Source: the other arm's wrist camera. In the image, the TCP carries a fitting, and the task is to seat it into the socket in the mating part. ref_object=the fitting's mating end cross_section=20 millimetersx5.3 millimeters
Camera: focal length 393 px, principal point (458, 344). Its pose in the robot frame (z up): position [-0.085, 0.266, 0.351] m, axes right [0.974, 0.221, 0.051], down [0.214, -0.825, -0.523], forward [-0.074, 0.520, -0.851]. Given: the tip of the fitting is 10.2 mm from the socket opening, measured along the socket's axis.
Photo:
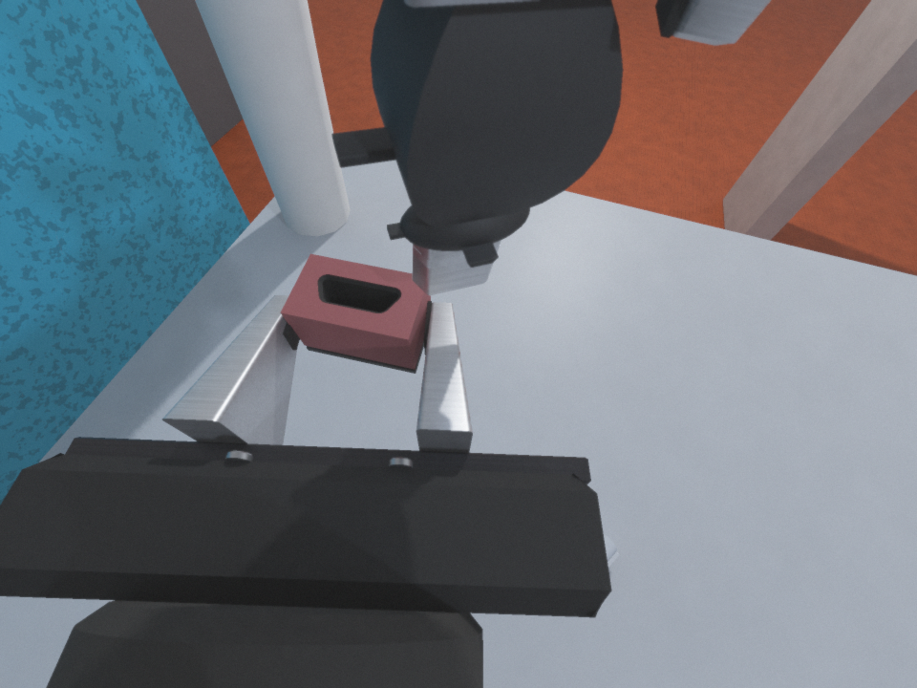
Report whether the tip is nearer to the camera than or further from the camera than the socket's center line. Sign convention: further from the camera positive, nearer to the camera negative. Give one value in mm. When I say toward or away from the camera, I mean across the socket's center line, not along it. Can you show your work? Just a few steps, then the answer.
Tip at (454, 280), socket at (356, 294)
Gap along the axis ≈ 10.2 mm
Pushed straight in, it lands at (454, 303)
Its miss has a component of 26.1 px nearer to the camera
Scale that way ≈ 3.08 px/mm
Offset = 26.1 / 3.08 = 8.5 mm
So: -8.5
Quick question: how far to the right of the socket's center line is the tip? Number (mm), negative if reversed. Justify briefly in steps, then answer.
Tip at (454, 280), socket at (356, 294)
Gap along the axis ≈ 10.2 mm
Pushed straight in, it lands at (454, 303)
Its miss has a component of 93.9 px to the right
Scale that way ≈ 3.72 px/mm
Offset = 93.9 / 3.72 = 25.2 mm
So: 25.2
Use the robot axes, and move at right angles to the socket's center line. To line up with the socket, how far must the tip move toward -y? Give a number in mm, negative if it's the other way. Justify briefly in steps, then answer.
Move to the right ≈ -25.3 mm, along [0.90, 0.43, 0.05]
Move further from the camera ≈ 8.5 mm, along [-0.43, 0.90, 0.07]
y: -25.3 × 0.43 + 8.5 × 0.9 = -3.2 mm
So: 3.2
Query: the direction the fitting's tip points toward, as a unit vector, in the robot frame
[-0.10, 0.14, -0.99]
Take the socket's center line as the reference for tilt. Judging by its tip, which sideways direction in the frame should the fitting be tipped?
Right
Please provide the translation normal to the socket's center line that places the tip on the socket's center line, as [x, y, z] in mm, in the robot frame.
[-26.4, -3.2, -0.8]
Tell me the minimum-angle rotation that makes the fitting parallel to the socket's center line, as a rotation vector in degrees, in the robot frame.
[-3, -7, -1]
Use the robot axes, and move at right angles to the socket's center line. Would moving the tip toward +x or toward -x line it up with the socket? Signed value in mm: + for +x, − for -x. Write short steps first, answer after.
Move to the right ≈ -25.3 mm, along [0.90, 0.43, 0.05]
Move further from the camera ≈ 8.5 mm, along [-0.43, 0.90, 0.07]
x: -25.3 × 0.9 + 8.5 × -0.43 = -26.4 mm
So: -26.4
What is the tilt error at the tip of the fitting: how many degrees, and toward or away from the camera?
6° away from the camera
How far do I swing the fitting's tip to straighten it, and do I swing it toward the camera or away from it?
6°, toward the camera
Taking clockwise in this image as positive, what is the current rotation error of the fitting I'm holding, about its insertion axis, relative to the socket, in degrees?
-31°
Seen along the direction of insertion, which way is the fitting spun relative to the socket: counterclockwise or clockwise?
It's spun counterclockwise.
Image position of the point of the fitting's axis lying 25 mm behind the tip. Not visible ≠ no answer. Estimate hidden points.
(468, 210)
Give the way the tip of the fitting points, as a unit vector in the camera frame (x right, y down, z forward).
[-0.12, 0.38, 0.92]
